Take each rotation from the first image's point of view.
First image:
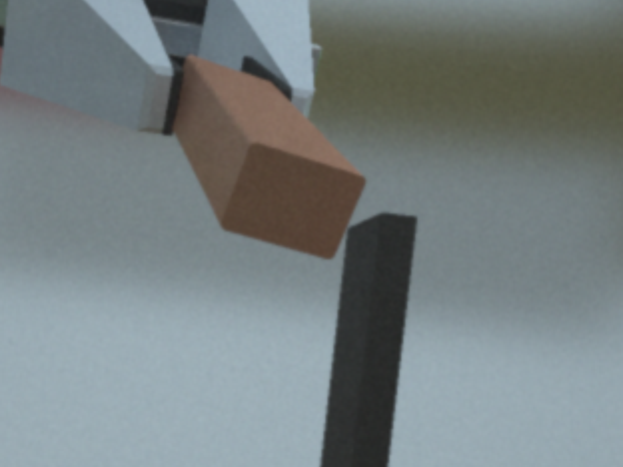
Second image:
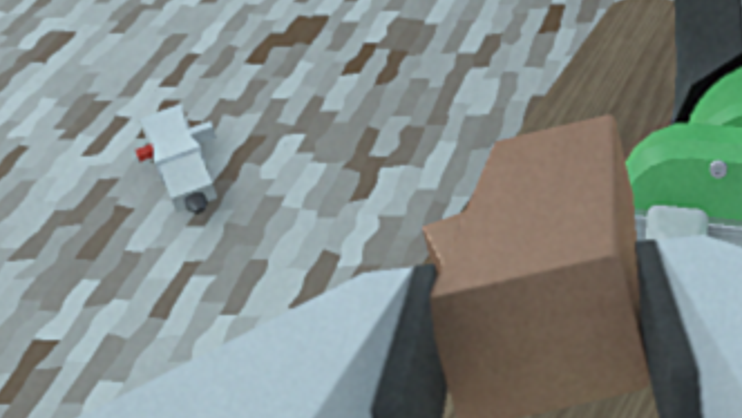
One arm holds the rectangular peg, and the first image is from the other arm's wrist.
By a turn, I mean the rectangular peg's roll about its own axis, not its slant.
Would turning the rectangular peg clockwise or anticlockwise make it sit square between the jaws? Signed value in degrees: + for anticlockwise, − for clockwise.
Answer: 8
